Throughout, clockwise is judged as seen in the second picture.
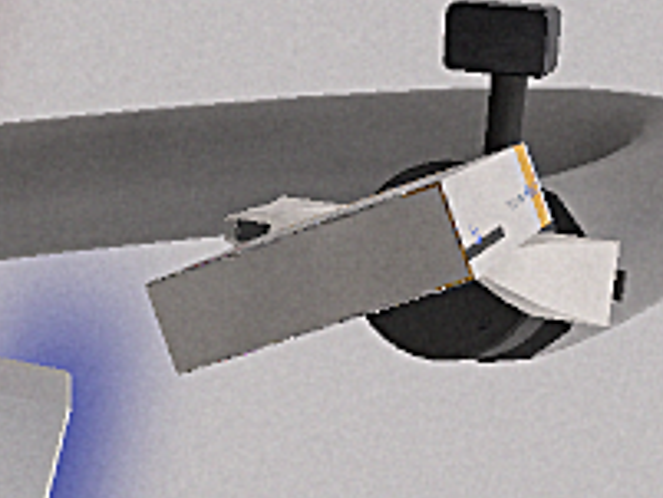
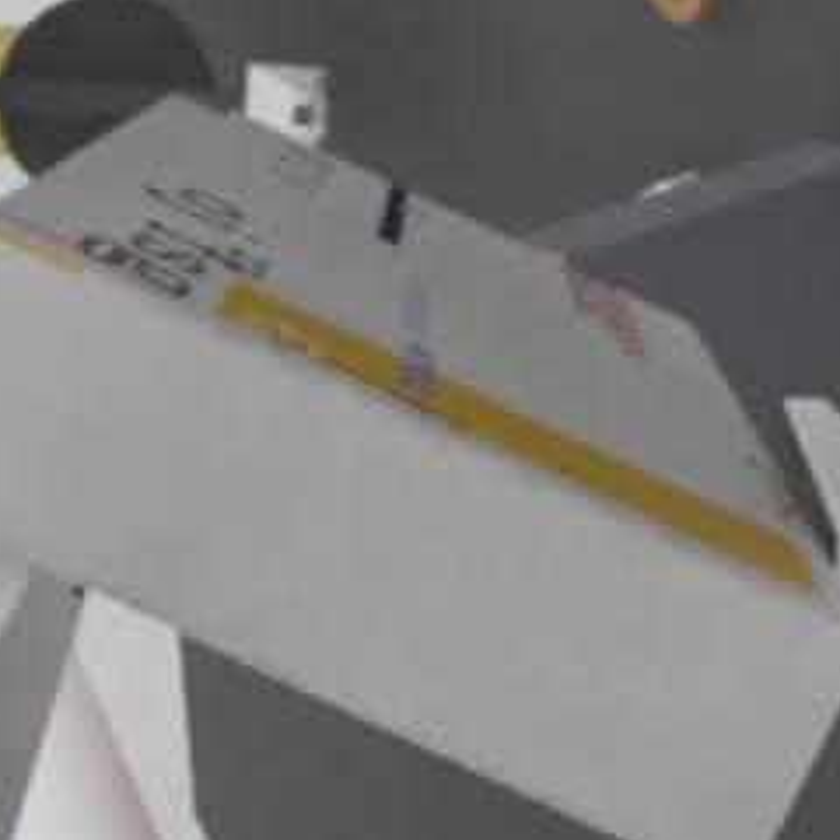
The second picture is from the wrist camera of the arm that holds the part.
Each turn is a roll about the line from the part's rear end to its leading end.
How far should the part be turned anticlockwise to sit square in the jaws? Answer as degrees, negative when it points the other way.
+26
